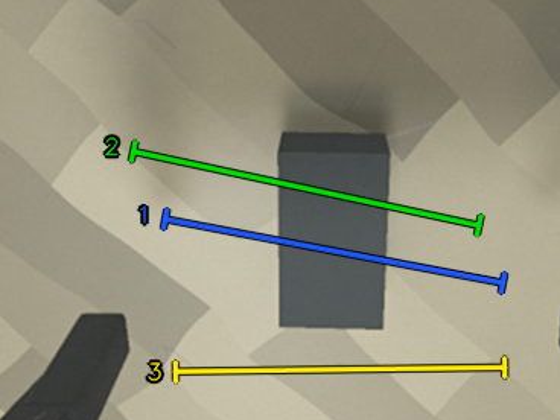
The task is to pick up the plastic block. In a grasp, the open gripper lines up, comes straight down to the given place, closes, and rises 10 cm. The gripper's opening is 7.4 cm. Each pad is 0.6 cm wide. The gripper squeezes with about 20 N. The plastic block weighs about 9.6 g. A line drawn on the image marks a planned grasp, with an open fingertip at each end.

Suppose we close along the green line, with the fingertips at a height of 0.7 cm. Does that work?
Yes.
